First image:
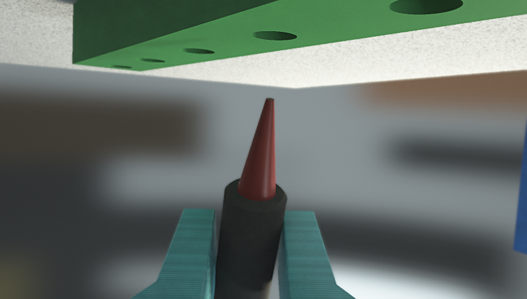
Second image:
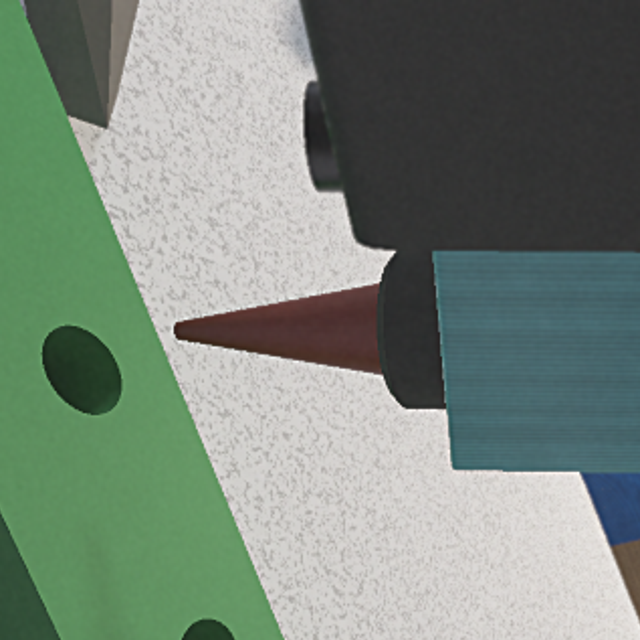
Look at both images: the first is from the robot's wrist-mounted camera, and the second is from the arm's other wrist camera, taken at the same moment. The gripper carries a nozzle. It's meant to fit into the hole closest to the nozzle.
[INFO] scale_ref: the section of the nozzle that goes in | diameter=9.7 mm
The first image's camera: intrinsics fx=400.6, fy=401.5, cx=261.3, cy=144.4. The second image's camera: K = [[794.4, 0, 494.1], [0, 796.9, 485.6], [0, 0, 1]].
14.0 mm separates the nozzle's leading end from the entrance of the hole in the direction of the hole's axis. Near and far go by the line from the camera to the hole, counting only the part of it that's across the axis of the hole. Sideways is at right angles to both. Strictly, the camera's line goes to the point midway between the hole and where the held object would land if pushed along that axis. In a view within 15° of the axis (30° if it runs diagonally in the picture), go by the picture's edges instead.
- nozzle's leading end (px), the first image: (270, 99)
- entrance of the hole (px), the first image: (273, 35)
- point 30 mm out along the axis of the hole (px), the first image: (266, 169)
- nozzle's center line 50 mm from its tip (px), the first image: (244, 271)
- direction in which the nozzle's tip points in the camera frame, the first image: [0.13, -0.91, -0.40]
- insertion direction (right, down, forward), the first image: [0.05, -1.00, -0.08]
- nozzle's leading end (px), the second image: (178, 330)
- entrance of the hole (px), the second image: (84, 370)
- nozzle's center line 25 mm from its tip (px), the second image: (407, 329)
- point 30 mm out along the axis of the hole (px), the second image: (301, 279)
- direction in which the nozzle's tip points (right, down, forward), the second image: [-0.99, -0.03, 0.16]
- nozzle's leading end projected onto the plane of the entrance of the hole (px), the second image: (83, 370)
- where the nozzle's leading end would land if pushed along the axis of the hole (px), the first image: (273, 35)
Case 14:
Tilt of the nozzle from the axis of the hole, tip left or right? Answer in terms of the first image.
right
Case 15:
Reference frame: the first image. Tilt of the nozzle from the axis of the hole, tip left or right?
right
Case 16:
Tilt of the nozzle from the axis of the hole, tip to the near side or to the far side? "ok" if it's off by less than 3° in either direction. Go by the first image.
near side
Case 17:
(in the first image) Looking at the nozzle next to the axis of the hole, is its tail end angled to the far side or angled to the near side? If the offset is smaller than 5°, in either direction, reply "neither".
far side
